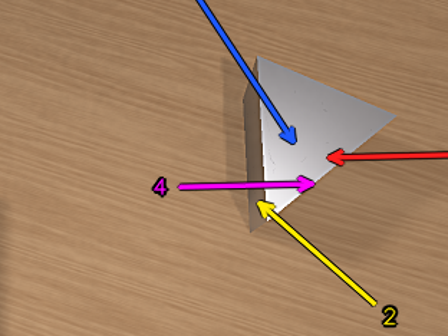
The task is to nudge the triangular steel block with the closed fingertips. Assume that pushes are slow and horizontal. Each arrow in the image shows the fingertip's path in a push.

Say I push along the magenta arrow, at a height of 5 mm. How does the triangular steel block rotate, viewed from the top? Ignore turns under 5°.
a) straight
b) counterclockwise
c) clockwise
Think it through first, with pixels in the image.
The push goes from (180, 187) to (311, 184).
In the image, it goes mostly right.
The center of mass is at (293, 145). Projected to the push's height, it's at (284, 156).
The push's line passes below the center of mass.
Pushing right, below the center of mass, turns it counterclockwise.
Answer: b
